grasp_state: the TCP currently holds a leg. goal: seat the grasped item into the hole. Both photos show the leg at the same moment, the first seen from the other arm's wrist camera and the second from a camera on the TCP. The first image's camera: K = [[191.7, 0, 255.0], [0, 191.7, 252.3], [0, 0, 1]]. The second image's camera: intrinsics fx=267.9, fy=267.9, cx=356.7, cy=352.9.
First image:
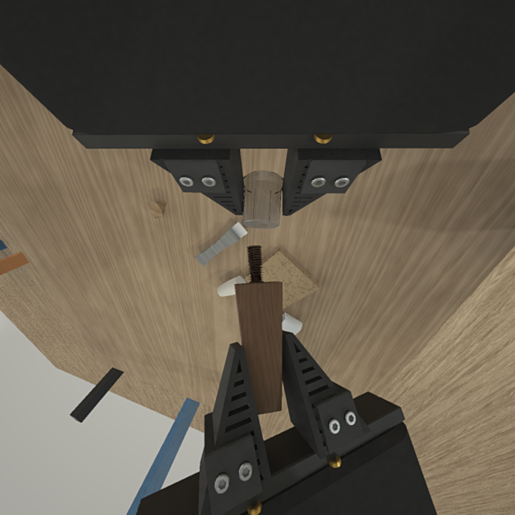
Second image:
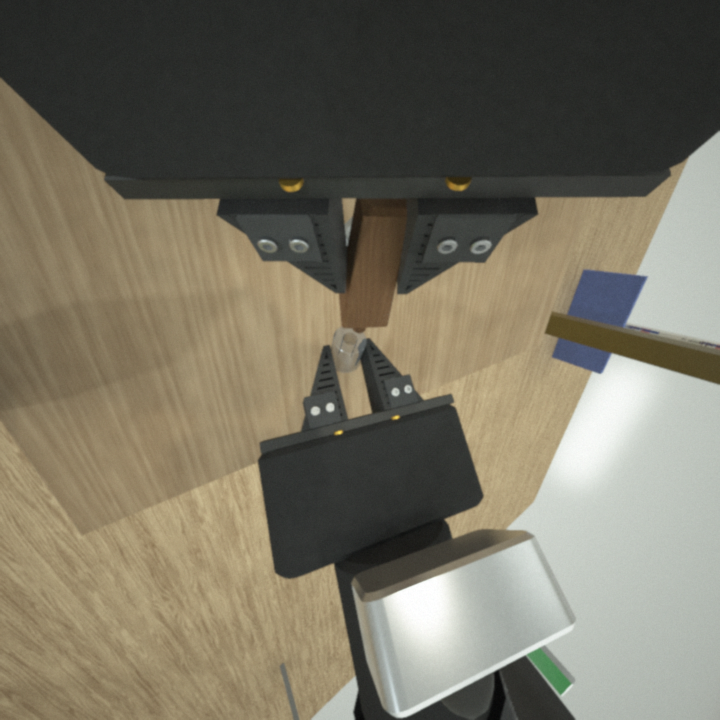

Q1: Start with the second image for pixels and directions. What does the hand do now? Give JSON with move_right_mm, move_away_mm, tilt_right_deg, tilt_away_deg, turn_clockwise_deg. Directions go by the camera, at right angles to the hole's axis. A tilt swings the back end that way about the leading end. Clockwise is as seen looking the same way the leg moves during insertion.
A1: {"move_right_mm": -2.6, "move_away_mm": -1.3, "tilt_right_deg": 4, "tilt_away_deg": 6, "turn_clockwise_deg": 0}
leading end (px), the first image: (254,246)
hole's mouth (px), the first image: (260,225)
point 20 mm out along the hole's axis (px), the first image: (258,262)
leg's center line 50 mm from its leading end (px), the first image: (260,346)
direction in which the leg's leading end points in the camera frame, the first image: [-0.06, -0.99, 0.13]
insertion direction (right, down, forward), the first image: [0.06, -1.00, 0.07]
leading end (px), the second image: (359,327)
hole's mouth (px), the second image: (350,338)
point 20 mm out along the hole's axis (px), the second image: (356,318)
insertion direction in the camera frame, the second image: [-0.20, 0.48, 0.86]
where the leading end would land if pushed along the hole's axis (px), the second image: (355,338)
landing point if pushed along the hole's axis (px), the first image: (255,224)
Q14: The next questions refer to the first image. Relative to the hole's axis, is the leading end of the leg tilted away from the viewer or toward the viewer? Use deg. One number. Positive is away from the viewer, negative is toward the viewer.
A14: 3
